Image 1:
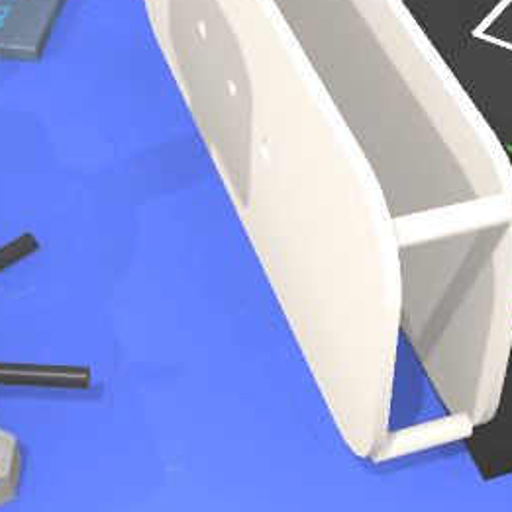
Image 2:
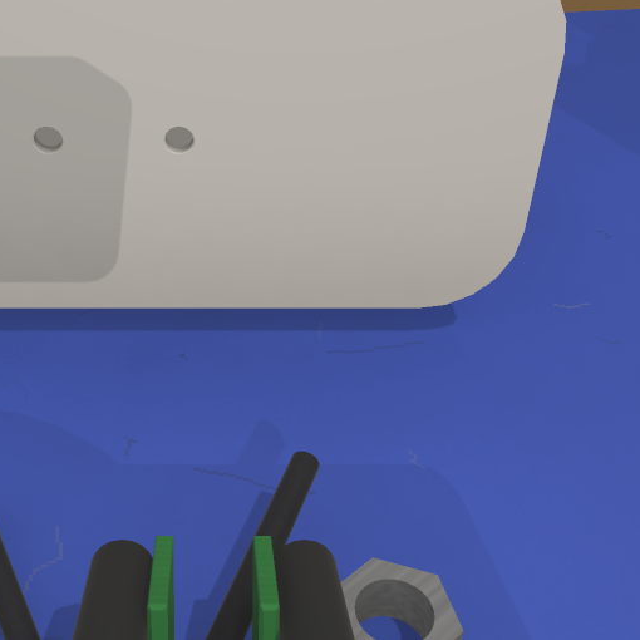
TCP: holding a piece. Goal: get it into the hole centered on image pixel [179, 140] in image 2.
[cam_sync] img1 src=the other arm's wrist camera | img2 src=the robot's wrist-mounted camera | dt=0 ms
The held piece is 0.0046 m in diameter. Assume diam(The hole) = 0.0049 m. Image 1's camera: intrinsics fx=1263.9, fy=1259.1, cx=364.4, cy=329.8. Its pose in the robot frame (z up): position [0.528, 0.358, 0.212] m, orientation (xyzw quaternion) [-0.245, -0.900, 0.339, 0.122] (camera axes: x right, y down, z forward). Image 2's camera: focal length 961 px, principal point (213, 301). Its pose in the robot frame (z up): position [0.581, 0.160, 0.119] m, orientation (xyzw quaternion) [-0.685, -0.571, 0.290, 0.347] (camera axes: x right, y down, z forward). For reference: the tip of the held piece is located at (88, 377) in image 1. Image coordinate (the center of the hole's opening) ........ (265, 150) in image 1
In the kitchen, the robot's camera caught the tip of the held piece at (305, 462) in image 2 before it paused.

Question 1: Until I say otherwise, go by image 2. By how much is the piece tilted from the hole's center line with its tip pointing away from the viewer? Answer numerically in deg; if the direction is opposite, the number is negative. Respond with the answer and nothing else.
2

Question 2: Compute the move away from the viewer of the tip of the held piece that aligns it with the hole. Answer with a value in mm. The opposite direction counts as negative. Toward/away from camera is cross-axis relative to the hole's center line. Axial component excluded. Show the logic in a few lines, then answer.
Image 2: tip at (305, 462), hole at (179, 140)
Image 1: tip at (88, 377), hole at (265, 150)
Let g be the gap along the axis, d the offset away from image 2's camera, and s the offset to the right in image 2
s ≈ 18.7 mm
In image 2 it looks 47.9 mm out along the axis: 0.45 g + 0.89 d - 0.11 s = 47.9
In image 1 it looks 45.1 mm out along the axis: 0.97 g + 0.15 d - 0.19 s = 45.1
Solving: g = 45.0 mm, d = 33.4 mm
Final answer: -33.4

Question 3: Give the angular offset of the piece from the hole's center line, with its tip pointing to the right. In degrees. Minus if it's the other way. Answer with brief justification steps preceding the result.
Tip at (305, 462)
30 mm back along its center line: (236, 613)
If it were straight, that would be at (323, 629)
The difference has a component of 85.5 px to the left
At about 7.63 px/mm, that's 85.5 / 7.63 = 11.2 mm
Its rear end leans asin(11.2 / 30) = 22° that way, so its tip points to the right
Final answer: 22
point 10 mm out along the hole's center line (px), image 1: (218, 160)
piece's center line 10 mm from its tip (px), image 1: (38, 375)
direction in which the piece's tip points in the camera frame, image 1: [1.00, 0.05, 0.04]
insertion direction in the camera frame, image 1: [0.93, -0.24, 0.28]
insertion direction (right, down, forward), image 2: [0.00, -0.59, 0.81]
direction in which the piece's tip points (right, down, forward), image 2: [0.37, -0.54, 0.76]
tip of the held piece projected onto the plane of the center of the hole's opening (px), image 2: (287, 293)
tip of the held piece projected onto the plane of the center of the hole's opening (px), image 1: (295, 326)
